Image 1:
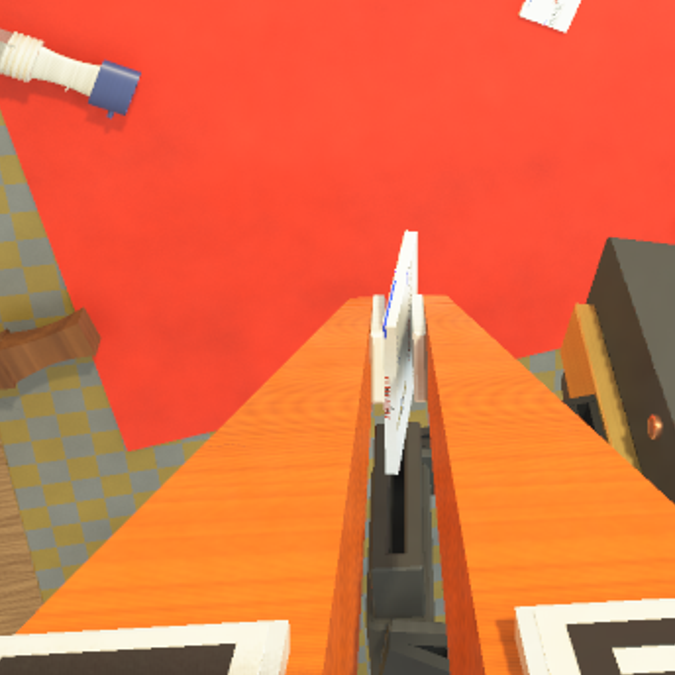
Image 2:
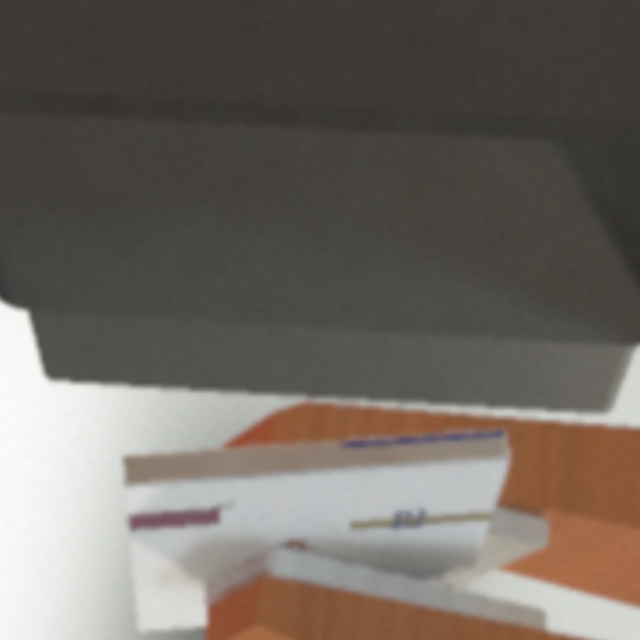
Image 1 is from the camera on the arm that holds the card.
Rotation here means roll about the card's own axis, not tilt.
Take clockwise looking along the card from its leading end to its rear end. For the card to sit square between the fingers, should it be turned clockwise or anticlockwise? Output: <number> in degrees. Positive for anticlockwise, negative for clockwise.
-9
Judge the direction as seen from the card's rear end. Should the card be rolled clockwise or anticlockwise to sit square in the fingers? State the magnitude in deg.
9 degrees anticlockwise
